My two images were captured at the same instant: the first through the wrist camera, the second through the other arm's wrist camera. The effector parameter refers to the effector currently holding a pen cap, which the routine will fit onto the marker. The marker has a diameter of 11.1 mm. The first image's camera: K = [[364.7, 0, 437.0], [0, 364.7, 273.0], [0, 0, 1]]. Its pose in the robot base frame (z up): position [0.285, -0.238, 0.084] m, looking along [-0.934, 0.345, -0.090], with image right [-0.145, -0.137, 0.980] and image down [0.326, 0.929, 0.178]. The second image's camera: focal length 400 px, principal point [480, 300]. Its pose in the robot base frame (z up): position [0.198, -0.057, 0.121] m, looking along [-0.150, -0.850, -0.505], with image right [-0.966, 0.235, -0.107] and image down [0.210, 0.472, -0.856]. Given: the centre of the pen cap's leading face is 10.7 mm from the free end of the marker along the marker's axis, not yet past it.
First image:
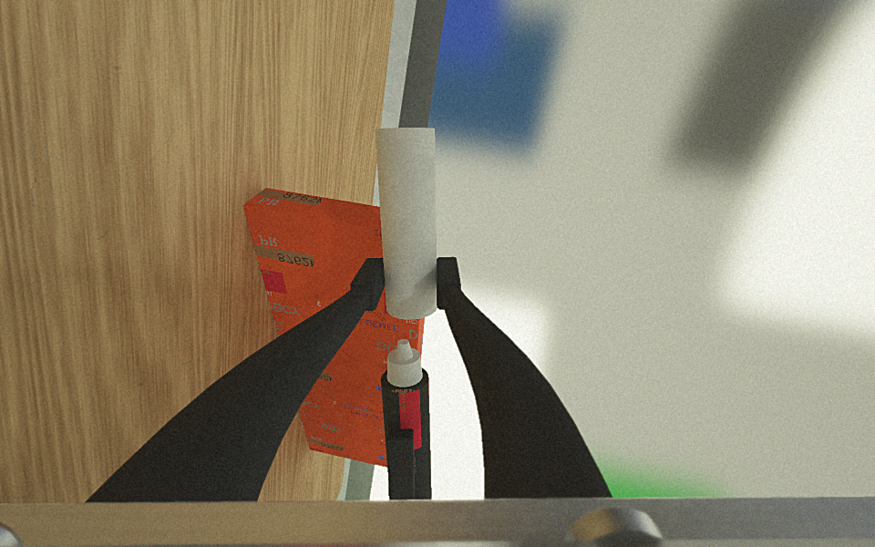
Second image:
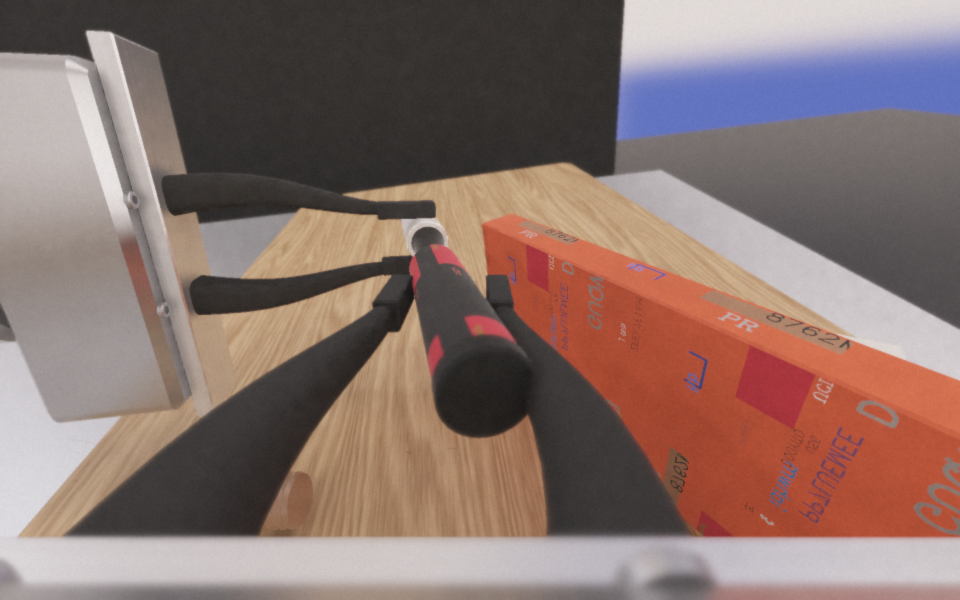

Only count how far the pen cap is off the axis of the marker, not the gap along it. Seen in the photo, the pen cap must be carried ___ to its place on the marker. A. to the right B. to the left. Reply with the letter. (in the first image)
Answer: B
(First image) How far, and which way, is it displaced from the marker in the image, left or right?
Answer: 3.1 mm right
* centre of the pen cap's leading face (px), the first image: [412, 308]
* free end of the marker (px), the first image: [403, 341]
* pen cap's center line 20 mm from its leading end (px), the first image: [409, 242]
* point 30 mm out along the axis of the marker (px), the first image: [398, 245]
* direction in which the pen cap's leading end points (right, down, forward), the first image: [0.01, 0.94, 0.33]
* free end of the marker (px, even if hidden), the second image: [430, 258]
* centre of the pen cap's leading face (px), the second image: [428, 243]
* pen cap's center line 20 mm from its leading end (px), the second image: [423, 232]
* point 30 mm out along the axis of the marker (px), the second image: [422, 240]
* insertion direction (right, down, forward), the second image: [0.22, 0.34, -0.92]
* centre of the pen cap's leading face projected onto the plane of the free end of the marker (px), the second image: [431, 249]
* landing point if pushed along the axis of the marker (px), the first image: [413, 341]
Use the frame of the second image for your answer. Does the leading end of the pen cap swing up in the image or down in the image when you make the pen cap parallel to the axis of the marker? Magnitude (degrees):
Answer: 0.0°
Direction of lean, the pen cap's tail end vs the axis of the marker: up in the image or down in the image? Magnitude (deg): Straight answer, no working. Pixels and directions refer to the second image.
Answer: 0.0°
